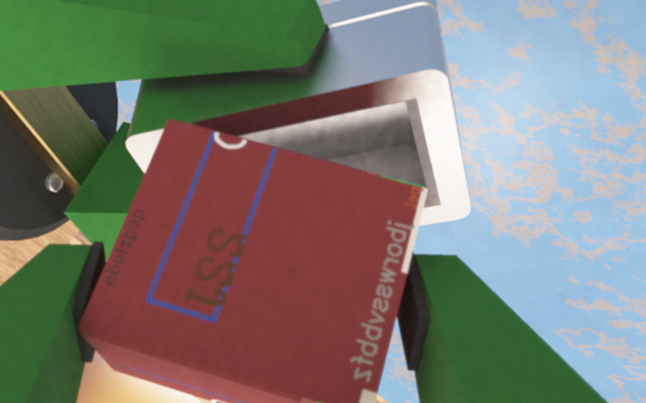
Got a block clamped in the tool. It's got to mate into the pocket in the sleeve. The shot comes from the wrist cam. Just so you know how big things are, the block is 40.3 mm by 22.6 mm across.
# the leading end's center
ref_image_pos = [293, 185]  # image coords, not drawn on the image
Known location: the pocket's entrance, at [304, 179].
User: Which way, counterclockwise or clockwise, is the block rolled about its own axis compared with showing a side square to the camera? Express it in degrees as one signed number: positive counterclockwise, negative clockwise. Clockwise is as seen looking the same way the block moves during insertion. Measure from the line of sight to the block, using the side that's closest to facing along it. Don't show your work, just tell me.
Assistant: 7

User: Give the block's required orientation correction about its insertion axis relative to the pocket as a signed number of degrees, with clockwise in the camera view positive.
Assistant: -22°

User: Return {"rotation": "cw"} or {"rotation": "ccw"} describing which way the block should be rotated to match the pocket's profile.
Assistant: {"rotation": "ccw"}

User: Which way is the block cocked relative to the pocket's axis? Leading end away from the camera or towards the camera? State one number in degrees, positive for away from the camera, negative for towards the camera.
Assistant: -13

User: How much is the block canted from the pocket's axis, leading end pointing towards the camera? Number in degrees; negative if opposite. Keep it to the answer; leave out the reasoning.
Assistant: 13

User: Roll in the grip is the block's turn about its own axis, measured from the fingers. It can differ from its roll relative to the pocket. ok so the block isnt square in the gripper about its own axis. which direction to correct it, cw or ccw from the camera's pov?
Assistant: cw

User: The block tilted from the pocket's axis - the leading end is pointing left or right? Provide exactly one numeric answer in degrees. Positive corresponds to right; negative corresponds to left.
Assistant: 14

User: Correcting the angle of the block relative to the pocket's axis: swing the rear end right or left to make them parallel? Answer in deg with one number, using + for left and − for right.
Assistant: -14

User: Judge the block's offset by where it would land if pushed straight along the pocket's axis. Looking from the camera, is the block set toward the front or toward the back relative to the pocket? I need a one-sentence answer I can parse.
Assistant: It is set toward the front.
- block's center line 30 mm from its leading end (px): [236, 357]
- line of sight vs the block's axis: 63 degrees
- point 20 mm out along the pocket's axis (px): [301, 270]
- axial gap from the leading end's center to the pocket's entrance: 9 mm
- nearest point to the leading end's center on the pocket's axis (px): [302, 218]
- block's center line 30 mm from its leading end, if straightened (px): [286, 348]
